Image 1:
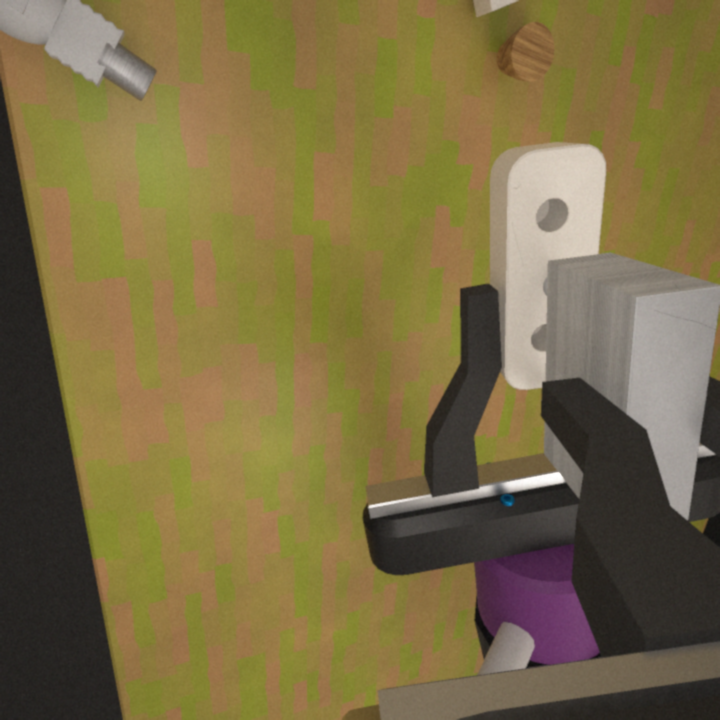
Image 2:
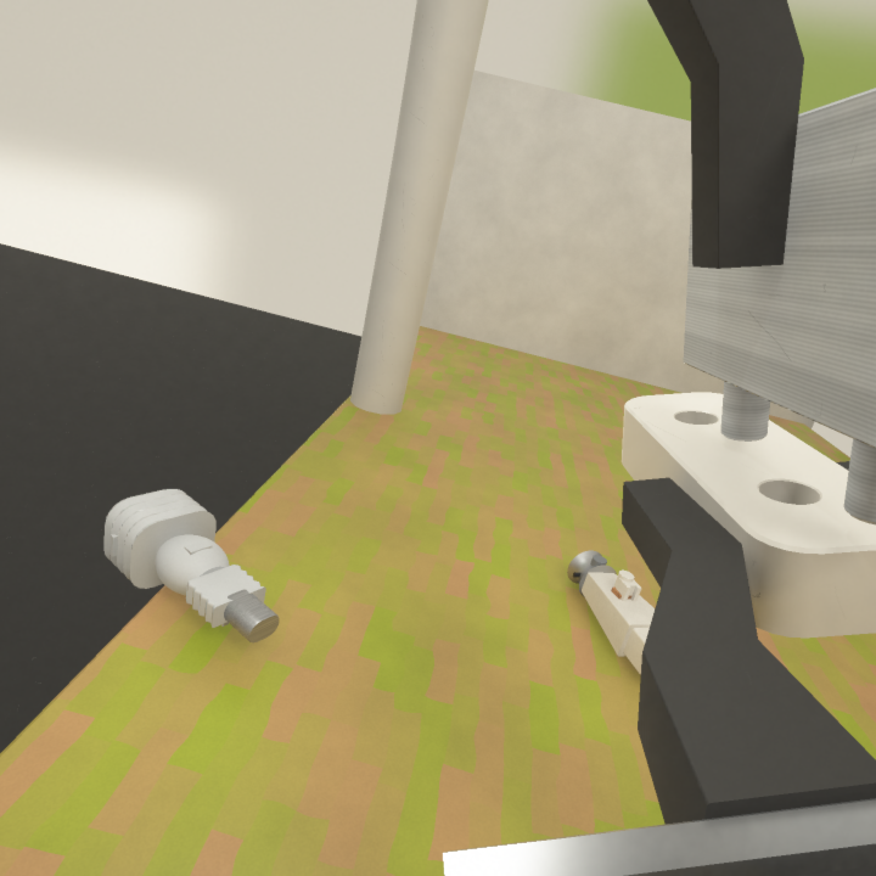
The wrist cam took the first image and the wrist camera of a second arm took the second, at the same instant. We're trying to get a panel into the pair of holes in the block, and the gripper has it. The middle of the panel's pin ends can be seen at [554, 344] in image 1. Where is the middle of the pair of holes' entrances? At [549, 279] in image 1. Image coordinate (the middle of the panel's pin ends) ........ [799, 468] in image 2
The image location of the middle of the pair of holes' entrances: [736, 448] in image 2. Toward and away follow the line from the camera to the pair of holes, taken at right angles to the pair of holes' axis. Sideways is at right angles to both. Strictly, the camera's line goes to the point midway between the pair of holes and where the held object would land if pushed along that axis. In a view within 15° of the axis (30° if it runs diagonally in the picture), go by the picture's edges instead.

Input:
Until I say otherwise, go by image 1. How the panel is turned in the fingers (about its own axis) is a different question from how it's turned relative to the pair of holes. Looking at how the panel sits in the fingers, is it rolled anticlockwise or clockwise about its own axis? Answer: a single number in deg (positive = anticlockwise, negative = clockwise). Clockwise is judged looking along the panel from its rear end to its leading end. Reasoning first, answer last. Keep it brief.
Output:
Across its leading end, its midline runs from [552, 411] to [556, 271]
Square in the fingers, that would run from [550, 411] to [558, 270]
So it's rolled about 1° anticlockwise
Answer: 1
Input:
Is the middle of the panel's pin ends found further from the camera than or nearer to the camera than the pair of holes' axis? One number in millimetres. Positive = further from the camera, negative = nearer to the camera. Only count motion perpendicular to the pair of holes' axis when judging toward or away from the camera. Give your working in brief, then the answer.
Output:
Image 1: leading end at [554, 344], pair of holes at [549, 279]
Image 2: leading end at [799, 468], pair of holes at [736, 448]
Let g be the gap along the axis, d the offset away from image 1's camera, and s the offset downward in image 1
s ≈ 14.0 mm
In image 1 it looks 13.3 mm out along the axis: 0.5 g + 0.87 d - 0.07 s = 13.3
In image 2 it looks -2.2 mm out along the axis: 0.93 g - 0.09 d - 0.36 s = -2.2
Solving: g = 4.4 mm, d = 13.9 mm
Answer: 13.9
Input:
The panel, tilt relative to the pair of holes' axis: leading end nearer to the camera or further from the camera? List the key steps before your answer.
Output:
If it were straight, the panel would be seen about 35° from end-on
It's seen about 31° from end-on
Its rear end leans 35 - 31 = 4° nearer to the camera, so its leading end points further from the camera
Answer: further
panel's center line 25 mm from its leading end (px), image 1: [594, 375]
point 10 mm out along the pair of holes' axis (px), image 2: [742, 402]
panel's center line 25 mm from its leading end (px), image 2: [815, 322]
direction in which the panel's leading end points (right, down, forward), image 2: [0.07, 0.95, 0.30]
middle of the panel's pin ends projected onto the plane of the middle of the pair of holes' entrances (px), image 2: [795, 492]
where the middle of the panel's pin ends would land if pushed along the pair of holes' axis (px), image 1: [548, 339]
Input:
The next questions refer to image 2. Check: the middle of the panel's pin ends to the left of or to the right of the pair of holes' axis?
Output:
right
